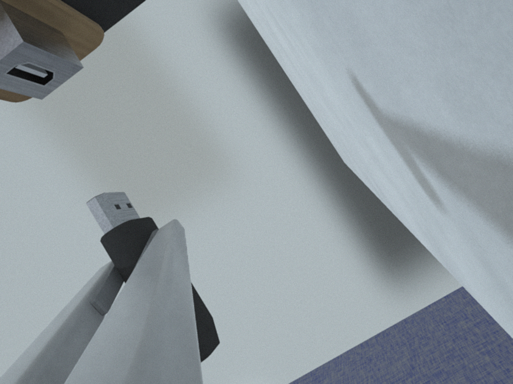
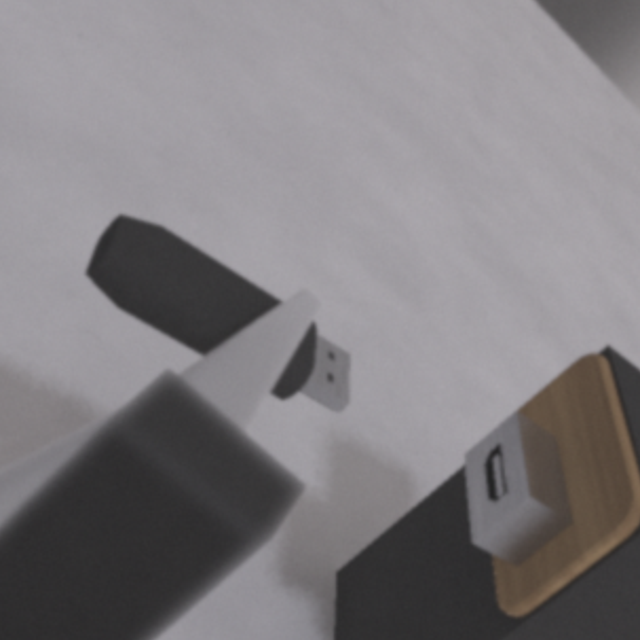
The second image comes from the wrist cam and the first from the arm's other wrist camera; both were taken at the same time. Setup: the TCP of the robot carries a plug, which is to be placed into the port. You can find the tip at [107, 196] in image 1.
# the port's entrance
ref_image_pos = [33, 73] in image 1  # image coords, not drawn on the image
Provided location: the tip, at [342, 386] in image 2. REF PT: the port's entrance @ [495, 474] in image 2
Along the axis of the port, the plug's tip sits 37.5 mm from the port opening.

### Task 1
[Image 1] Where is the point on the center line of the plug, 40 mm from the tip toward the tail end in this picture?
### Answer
[192, 337]
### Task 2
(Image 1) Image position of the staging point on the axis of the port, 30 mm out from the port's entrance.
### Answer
[92, 172]
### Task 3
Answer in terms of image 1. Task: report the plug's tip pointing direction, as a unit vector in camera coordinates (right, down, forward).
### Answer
[-0.54, -0.84, 0.10]
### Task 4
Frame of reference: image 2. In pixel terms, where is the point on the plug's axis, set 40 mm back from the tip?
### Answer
[134, 262]
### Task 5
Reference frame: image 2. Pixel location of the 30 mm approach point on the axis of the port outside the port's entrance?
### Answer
[377, 402]
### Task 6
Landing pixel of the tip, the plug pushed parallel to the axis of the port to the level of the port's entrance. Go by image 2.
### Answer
[494, 477]
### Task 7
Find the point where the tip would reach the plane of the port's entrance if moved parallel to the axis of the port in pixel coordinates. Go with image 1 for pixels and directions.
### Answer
[32, 72]
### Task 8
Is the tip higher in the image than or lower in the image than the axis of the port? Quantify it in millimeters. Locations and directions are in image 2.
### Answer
Lower, 0.7 mm
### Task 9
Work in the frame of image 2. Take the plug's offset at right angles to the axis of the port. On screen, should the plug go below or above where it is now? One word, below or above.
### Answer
above
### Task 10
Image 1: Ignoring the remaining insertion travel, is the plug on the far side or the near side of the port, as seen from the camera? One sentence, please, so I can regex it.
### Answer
It is on the near side.
